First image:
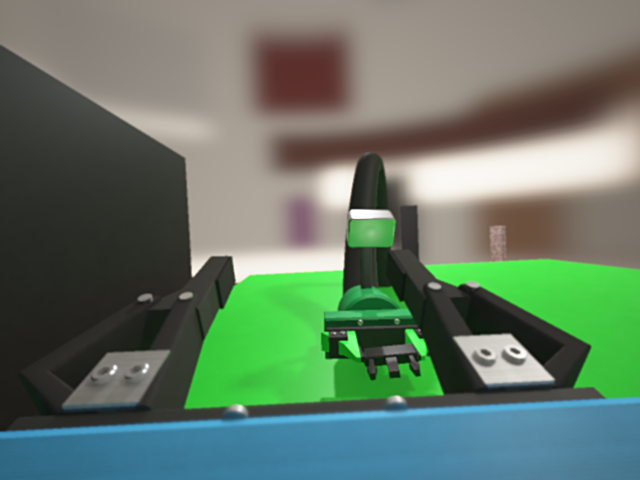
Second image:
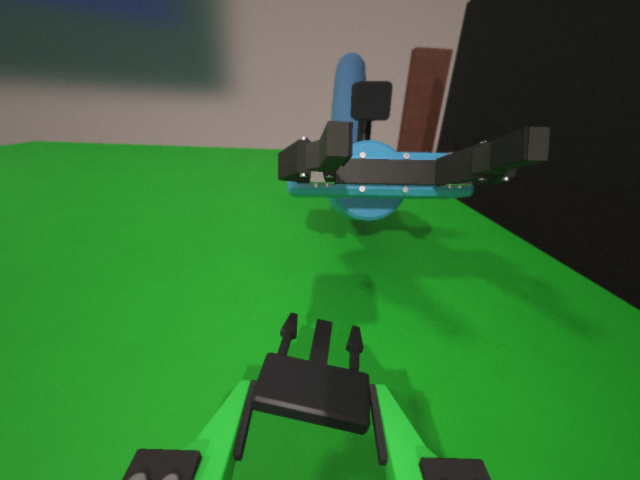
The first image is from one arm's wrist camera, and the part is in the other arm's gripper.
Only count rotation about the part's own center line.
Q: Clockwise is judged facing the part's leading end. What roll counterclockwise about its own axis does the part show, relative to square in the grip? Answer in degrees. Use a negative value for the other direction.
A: 6
